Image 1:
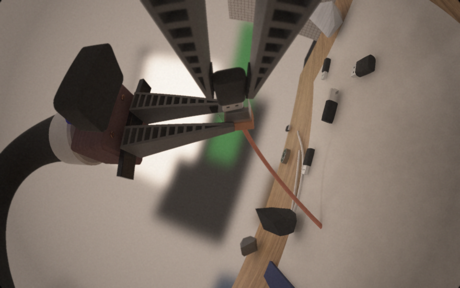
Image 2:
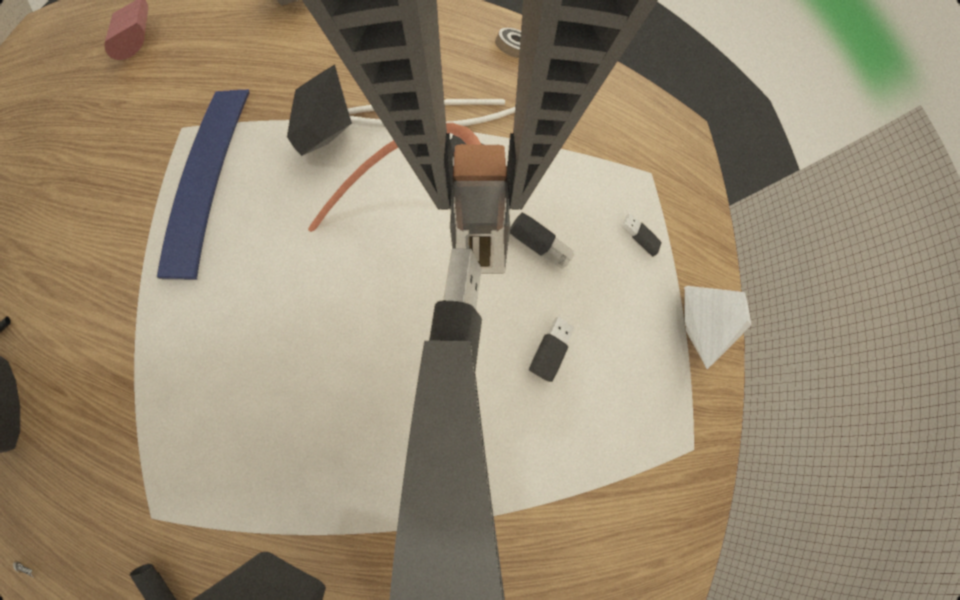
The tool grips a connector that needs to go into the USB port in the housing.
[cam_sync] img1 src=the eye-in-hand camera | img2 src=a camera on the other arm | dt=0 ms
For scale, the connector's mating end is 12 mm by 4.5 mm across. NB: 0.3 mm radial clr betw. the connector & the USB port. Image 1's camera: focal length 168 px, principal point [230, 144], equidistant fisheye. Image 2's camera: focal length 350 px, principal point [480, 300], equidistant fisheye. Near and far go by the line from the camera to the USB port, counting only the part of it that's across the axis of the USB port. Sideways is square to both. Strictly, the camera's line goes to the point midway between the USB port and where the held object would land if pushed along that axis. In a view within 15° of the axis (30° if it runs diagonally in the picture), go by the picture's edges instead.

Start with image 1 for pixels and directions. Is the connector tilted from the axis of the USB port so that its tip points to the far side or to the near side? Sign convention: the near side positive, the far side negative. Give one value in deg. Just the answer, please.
-11.0
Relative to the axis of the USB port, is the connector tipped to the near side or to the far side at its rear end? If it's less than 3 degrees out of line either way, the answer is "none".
Near side
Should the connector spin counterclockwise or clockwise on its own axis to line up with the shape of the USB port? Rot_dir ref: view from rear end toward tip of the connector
Clockwise
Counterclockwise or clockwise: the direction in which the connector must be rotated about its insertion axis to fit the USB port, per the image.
clockwise
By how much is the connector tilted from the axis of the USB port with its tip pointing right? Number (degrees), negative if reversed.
-8.4
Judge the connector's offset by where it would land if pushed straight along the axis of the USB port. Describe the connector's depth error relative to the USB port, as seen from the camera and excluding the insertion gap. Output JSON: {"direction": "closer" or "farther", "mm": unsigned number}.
{"direction": "closer", "mm": 2.7}
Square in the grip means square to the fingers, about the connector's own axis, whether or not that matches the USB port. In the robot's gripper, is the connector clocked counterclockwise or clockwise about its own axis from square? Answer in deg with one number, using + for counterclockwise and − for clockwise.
11.3
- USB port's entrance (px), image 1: [232, 104]
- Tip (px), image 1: [232, 107]
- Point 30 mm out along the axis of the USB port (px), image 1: [218, 74]
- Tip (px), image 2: [467, 258]
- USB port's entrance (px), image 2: [480, 252]
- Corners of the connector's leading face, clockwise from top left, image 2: [451, 247], [471, 248], [481, 268], [464, 267]
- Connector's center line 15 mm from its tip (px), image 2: [458, 323]
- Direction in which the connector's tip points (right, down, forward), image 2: [0.12, -0.96, 0.26]
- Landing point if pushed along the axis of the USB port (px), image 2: [467, 252]
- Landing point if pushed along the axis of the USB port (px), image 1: [232, 108]
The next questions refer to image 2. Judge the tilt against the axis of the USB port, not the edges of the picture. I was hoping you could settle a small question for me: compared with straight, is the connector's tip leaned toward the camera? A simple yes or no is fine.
Yes
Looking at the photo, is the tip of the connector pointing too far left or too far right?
It's pointing too far right.
